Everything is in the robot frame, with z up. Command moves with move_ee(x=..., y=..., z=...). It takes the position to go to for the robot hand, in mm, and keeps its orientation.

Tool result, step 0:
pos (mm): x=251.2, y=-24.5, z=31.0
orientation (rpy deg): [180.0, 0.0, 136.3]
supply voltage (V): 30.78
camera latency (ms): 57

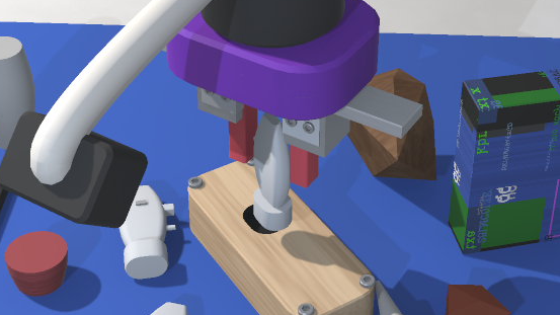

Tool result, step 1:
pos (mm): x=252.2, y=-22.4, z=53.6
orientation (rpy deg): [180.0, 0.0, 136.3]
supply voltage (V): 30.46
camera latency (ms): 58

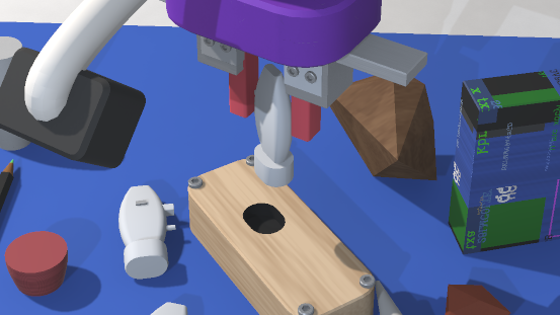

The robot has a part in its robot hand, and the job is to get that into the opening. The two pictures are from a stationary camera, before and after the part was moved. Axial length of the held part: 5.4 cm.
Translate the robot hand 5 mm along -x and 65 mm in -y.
move_ee(x=247.2, y=-87.4, z=53.6)
